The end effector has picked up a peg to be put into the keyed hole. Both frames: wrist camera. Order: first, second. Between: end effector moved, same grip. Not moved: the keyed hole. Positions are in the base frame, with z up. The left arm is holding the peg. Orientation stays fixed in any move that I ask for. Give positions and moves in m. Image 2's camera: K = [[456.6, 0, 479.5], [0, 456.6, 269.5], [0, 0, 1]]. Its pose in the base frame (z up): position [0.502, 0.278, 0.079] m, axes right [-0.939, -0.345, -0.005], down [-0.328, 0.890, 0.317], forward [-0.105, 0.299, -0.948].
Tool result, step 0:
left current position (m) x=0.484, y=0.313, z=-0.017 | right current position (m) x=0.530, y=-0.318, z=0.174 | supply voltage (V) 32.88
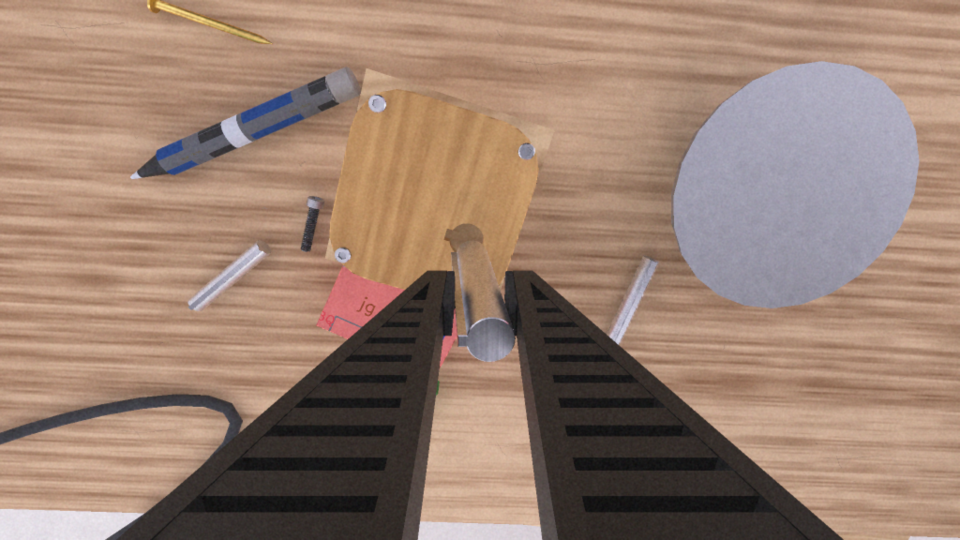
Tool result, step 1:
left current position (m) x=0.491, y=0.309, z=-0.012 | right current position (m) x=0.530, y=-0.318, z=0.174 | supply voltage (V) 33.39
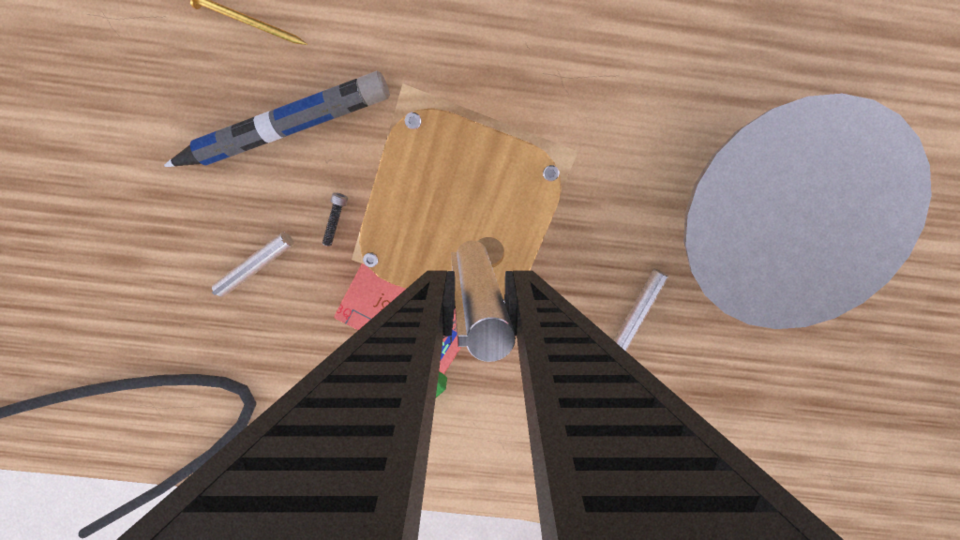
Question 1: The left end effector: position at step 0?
x=0.484, y=0.313, z=-0.017
